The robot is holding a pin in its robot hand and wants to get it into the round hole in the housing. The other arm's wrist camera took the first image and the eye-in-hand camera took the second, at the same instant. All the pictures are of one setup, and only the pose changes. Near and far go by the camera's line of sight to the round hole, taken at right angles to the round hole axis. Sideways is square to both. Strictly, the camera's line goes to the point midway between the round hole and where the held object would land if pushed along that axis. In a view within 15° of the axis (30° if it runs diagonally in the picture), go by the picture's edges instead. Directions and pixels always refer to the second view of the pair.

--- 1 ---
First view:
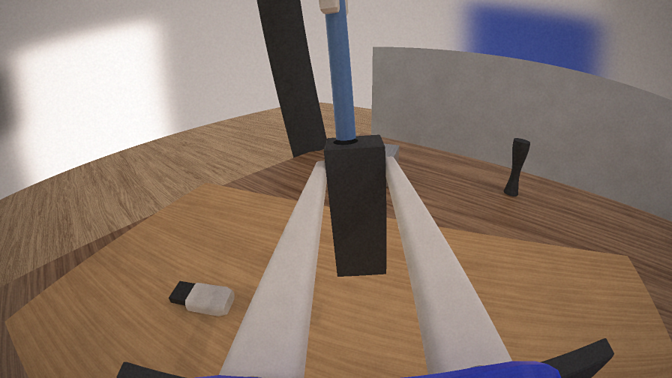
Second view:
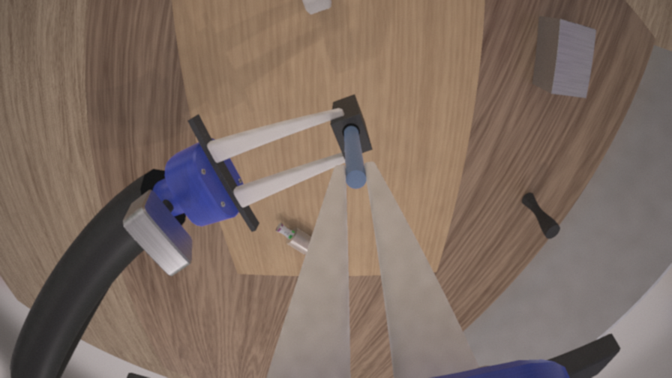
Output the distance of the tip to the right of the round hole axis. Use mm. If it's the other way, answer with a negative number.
0.0

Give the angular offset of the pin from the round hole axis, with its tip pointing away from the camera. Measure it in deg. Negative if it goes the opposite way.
0
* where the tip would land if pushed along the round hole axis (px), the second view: (351, 132)

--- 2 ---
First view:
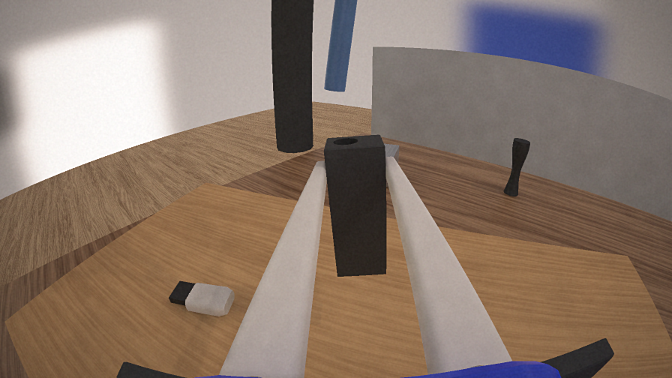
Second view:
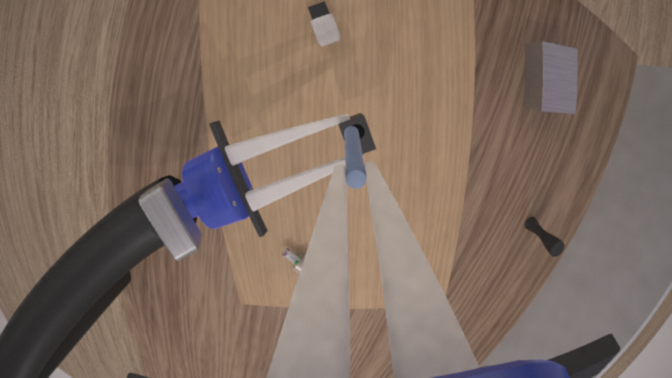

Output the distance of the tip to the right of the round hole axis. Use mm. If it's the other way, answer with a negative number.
-4.7

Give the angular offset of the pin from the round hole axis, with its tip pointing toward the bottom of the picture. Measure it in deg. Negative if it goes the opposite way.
-12
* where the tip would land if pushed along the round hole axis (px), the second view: (351, 129)

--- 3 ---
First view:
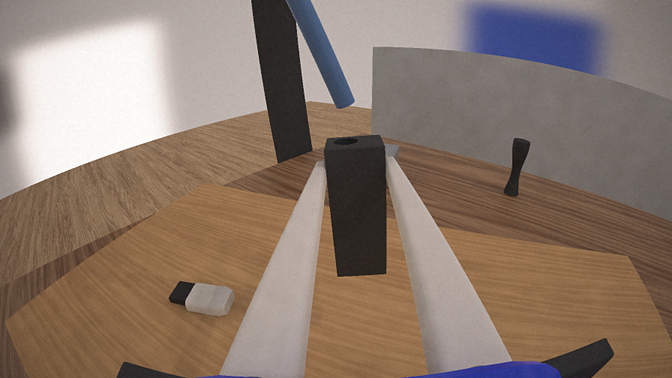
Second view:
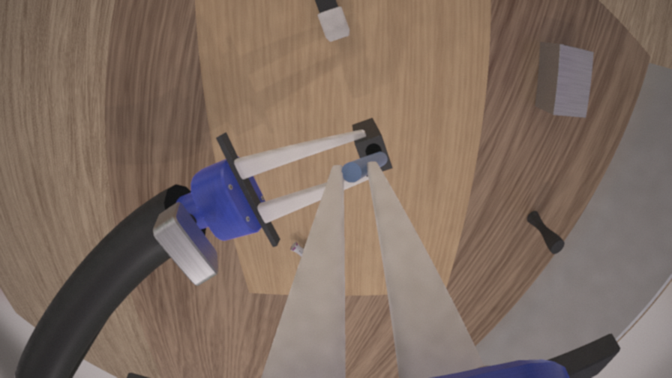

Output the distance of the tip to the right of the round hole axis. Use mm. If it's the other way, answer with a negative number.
+3.0

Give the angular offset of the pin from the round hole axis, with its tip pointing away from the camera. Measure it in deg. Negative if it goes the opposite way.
+18
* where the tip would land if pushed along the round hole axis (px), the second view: (377, 151)

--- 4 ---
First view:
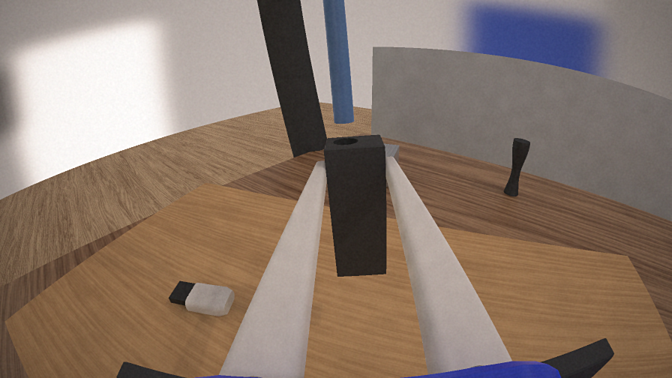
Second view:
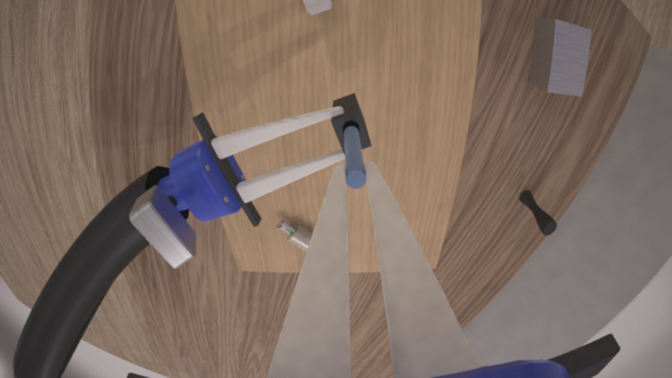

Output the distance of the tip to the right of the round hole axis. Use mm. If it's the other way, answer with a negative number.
0.0

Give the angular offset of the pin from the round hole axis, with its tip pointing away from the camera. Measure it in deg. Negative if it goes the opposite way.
0
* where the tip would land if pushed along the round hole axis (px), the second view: (350, 128)

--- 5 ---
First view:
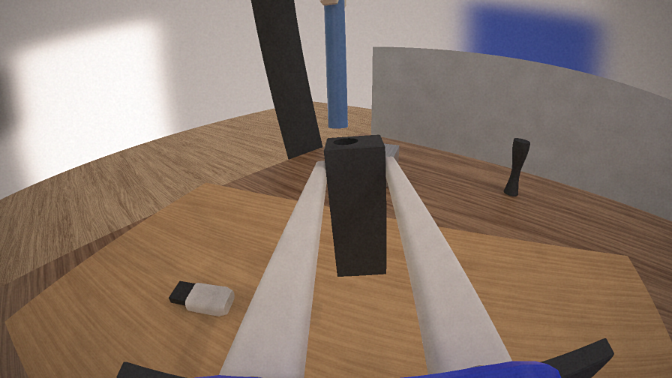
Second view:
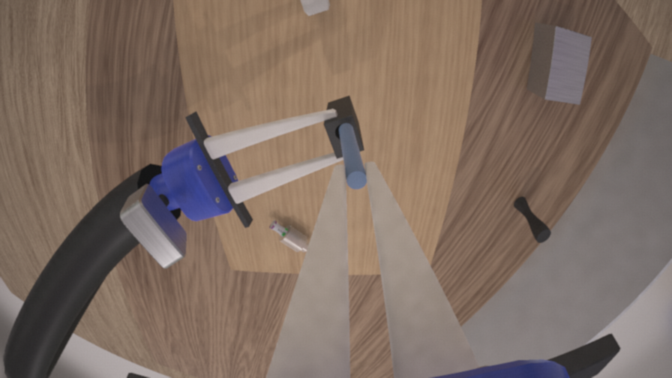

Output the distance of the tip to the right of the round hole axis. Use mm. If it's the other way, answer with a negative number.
+1.8

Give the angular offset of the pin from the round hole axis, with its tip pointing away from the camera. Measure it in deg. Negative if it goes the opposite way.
-2
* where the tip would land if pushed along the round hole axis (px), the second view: (345, 126)
